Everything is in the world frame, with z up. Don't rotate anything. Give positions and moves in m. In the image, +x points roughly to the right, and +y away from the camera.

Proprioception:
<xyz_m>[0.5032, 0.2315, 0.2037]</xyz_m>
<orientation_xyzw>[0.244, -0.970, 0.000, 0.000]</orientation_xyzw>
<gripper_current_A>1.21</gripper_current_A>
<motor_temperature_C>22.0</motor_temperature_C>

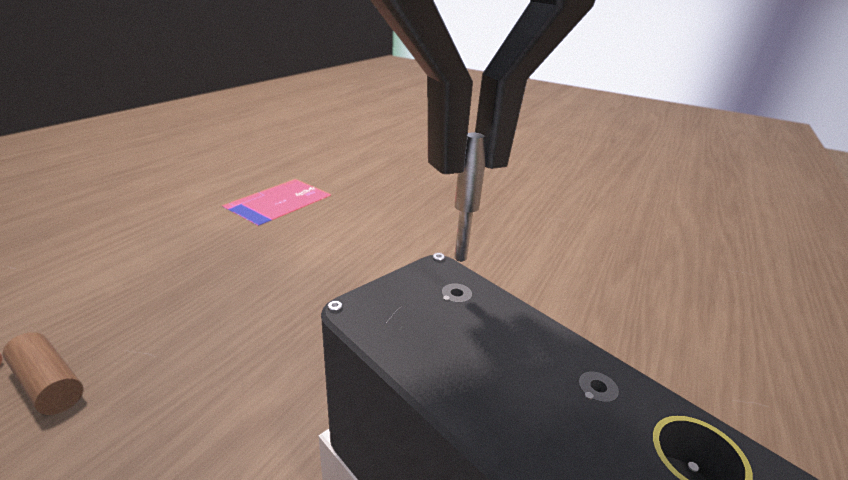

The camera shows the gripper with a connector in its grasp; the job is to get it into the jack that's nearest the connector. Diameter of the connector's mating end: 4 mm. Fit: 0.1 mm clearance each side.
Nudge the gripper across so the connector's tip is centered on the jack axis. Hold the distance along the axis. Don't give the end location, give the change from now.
[0.0002, 0.0006, 0.0000]
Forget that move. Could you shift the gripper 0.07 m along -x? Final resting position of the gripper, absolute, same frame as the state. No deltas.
[0.4332, 0.2315, 0.2037]
